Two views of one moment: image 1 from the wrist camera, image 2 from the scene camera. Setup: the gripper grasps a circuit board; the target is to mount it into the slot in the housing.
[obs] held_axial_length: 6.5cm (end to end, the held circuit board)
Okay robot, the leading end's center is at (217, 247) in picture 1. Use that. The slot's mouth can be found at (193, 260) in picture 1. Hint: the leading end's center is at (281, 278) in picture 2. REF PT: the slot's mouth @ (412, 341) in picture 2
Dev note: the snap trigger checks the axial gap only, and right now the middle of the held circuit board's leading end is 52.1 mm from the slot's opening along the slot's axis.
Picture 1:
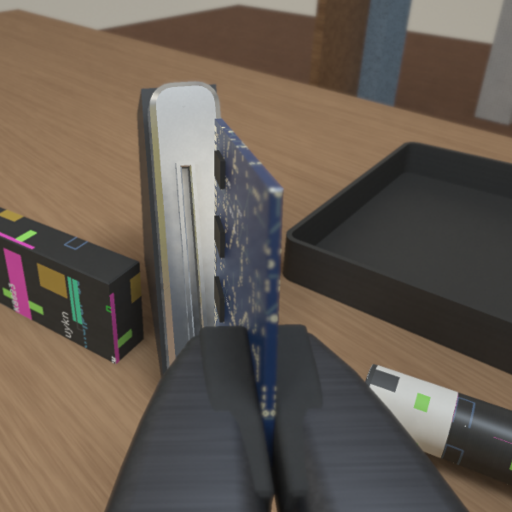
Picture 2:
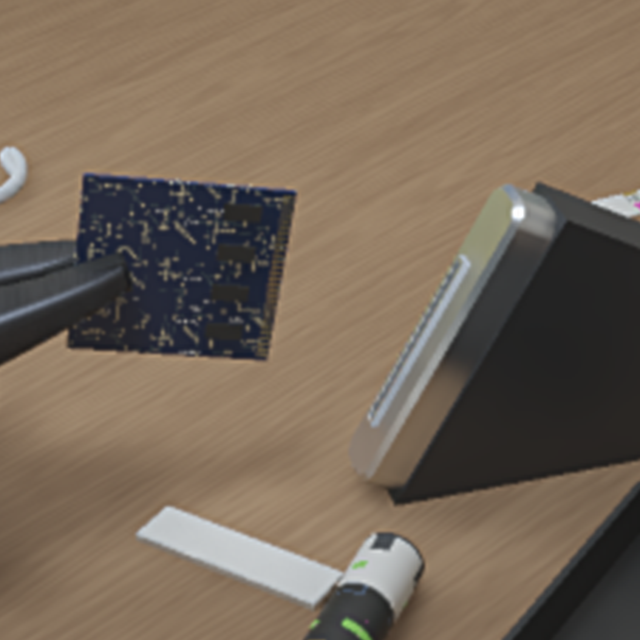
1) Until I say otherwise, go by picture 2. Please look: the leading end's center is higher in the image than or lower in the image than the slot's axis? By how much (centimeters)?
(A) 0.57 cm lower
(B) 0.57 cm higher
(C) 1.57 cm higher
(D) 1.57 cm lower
B
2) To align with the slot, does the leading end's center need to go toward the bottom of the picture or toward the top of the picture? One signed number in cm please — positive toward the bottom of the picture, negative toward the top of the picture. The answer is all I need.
0.57
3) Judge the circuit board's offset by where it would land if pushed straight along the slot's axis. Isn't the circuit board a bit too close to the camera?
Yes
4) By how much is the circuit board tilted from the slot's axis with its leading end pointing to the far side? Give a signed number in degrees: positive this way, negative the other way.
-12
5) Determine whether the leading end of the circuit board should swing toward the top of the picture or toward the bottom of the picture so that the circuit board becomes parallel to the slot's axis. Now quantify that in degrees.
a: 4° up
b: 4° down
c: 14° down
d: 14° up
c
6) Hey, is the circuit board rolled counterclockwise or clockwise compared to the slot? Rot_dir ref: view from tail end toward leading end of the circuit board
clockwise
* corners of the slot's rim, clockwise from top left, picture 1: (181, 166), (189, 166), (204, 354), (196, 355)
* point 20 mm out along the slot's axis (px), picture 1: (202, 264)
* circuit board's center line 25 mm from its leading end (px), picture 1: (230, 290)
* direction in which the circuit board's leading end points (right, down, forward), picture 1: [0.00, -0.29, 0.96]
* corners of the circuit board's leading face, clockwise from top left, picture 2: (296, 192), (296, 195), (267, 358), (267, 355)
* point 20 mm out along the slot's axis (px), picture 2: (360, 323)
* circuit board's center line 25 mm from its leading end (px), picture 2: (202, 272)
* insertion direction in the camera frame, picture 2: [0.87, 0.24, 0.43]
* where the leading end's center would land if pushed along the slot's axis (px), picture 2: (421, 325)
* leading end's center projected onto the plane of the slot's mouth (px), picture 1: (190, 242)
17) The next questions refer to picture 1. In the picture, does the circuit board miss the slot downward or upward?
It misses upward in the picture.
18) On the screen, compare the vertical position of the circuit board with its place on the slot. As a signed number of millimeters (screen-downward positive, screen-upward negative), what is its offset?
-6.0 mm
